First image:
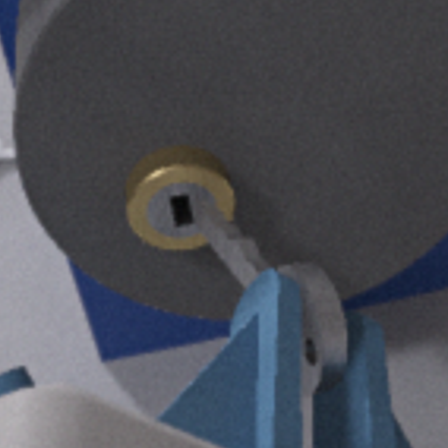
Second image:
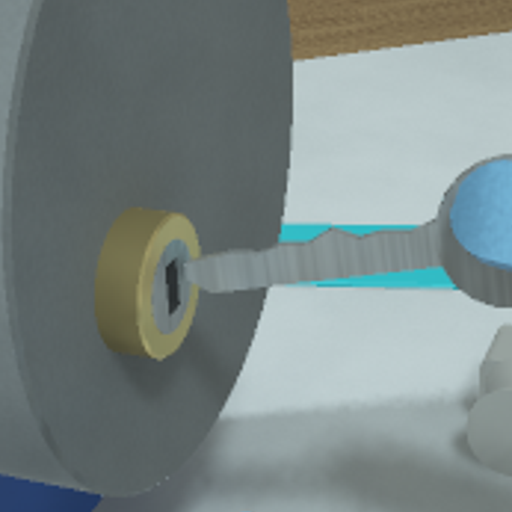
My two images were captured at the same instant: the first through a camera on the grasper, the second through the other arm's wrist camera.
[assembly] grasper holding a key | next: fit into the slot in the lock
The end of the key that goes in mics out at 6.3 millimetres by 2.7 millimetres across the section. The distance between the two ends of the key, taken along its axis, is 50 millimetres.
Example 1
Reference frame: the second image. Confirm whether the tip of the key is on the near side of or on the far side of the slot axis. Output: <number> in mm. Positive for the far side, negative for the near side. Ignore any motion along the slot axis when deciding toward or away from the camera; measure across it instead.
2.5

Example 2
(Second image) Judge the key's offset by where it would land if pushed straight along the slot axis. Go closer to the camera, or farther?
Closer.

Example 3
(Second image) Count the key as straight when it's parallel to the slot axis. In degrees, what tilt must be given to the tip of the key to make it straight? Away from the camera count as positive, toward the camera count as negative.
+9°

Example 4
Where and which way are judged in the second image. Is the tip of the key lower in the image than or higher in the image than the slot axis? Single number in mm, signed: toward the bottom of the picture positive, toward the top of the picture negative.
-2.4

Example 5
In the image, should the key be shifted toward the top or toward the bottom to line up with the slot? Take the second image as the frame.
Toward the bottom

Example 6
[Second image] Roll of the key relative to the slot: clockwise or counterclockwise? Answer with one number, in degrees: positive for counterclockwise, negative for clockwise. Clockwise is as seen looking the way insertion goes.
-15

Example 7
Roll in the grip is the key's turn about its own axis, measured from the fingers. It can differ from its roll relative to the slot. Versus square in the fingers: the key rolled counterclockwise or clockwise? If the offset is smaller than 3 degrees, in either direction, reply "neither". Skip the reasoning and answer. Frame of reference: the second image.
counterclockwise
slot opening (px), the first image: (181, 210)
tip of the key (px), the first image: (200, 205)
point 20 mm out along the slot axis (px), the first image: (196, 288)
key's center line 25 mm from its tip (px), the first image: (259, 274)
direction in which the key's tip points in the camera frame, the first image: [-0.39, -0.39, 0.83]
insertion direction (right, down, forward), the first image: [-0.16, -0.58, 0.80]
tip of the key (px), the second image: (187, 269)
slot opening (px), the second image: (172, 286)
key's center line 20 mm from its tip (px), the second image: (341, 251)
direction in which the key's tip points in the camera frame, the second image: [-0.98, 0.10, 0.17]
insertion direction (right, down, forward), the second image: [-0.94, -0.16, 0.31]
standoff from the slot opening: 0.6 mm
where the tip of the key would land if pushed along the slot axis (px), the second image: (182, 269)
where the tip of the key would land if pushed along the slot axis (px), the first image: (200, 202)
